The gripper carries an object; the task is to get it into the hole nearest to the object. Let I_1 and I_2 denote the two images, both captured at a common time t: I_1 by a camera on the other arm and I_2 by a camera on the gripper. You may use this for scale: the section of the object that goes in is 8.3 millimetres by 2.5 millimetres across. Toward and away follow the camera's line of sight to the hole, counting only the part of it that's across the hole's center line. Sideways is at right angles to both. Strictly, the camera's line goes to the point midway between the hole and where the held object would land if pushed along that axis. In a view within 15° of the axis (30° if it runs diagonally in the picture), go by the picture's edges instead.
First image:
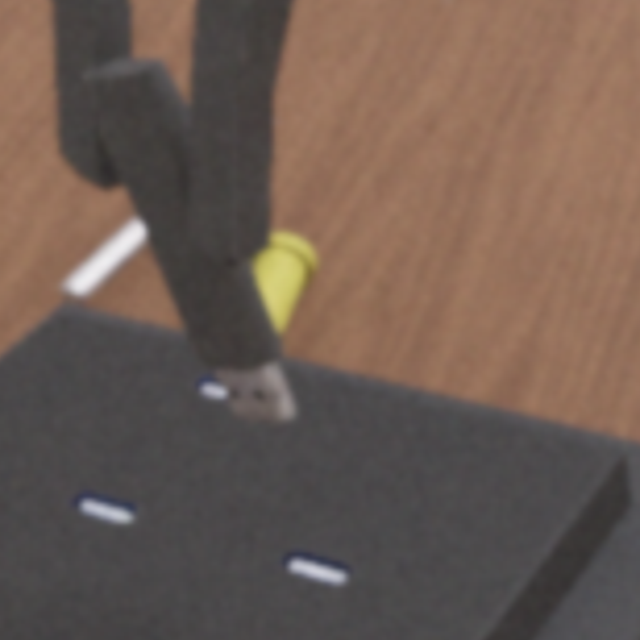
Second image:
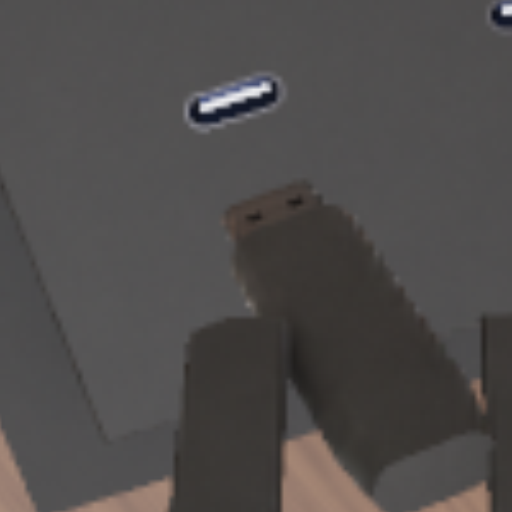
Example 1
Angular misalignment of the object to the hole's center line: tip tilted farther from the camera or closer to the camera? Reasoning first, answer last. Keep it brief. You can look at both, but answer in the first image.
If it were straight, the object would be seen about 54° from end-on
It's seen about 67° from end-on
Its back end leans 67 - 54 = 13° farther from the camera, so its tip points closer to the camera
Answer: closer

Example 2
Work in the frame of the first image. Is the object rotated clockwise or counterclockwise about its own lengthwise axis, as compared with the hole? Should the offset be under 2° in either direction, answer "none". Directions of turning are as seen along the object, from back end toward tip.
clockwise

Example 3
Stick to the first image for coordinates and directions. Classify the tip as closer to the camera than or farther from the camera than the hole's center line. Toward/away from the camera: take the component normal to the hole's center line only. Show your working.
The first image: tip at [265, 415], hole at [316, 566]
The second image: tip at [267, 204], hole at [234, 101]
Let g be the gap along the axis, d the offset away from the first image's camera, and s the offset to the right in the first image
s ≈ -1.0 mm
In the first image it looks 16.9 mm out along the axis: 0.76 g + 0.65 d = 16.9
In the second image it looks 2.3 mm across the axis (right is positive): 0.86 d - 0.51 s = 2.3
Solving: g = 20.5 mm, d = 2.1 mm
Answer: farther

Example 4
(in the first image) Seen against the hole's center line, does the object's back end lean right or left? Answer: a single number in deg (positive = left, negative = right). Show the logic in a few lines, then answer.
Tip at [265, 415]
30 mm back along its center line: [160, 157]
If it were straight, that would be at [200, 174]
The difference has a component of 34.1 px left
At about 10.57 px/mm, that's 34.1 / 10.57 = 3.2 mm
Its back end leans asin(3.2 / 30) = 6° that way, so its tip points right
Answer: 6

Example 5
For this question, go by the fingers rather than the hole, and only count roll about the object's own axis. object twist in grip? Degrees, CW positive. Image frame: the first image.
-11°

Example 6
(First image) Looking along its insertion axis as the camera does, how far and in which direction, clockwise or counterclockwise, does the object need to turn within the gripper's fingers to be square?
It needs to turn 11° clockwise in the fingers.

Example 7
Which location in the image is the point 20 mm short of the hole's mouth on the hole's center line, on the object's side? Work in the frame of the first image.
[279, 427]

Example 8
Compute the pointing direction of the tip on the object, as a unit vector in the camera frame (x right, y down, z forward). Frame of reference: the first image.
[0.22, 0.86, 0.46]

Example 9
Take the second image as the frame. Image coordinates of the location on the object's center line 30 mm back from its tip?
[388, 397]

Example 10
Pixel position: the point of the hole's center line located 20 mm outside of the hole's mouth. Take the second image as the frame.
[239, 201]

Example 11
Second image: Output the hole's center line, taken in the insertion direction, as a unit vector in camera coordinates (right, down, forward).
[-0.08, -0.28, 0.96]

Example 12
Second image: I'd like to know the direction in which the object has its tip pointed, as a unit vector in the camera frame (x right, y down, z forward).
[-0.32, -0.28, 0.90]

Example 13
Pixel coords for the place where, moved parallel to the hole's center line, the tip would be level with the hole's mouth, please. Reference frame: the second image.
[259, 101]

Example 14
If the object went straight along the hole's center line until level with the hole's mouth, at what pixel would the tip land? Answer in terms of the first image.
[304, 557]

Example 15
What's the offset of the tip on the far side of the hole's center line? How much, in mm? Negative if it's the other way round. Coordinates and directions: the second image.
0.2

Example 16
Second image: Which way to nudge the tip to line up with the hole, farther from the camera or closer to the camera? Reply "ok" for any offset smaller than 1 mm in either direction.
ok
